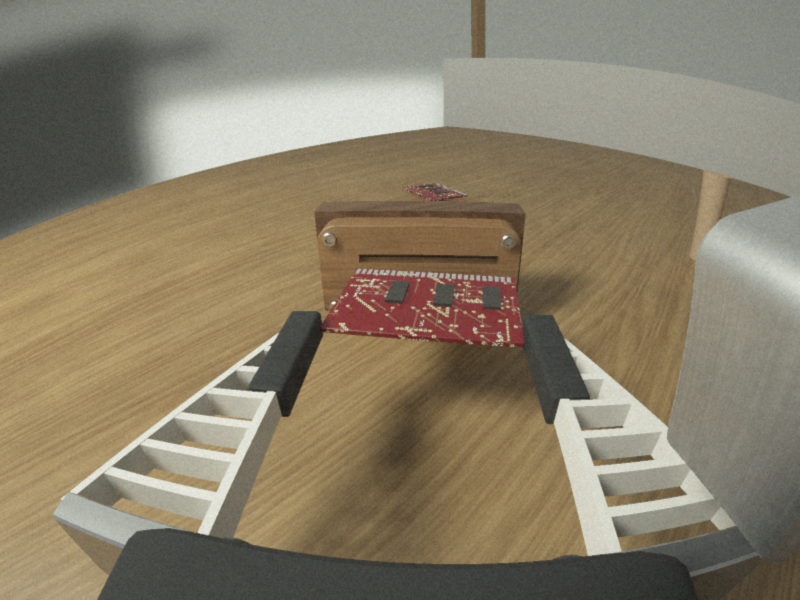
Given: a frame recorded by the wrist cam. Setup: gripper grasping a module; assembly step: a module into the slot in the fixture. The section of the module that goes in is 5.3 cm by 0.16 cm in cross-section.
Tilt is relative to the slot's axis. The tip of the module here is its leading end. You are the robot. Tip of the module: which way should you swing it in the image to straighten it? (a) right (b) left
b
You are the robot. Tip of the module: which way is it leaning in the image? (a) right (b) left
a
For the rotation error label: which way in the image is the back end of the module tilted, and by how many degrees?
Left, 6°
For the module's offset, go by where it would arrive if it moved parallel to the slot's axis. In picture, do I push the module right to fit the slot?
No
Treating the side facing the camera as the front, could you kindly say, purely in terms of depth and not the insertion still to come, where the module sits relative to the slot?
In front of it
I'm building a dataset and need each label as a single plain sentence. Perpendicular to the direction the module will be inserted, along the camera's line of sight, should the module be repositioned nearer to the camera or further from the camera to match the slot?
It should be repositioned further from the camera.
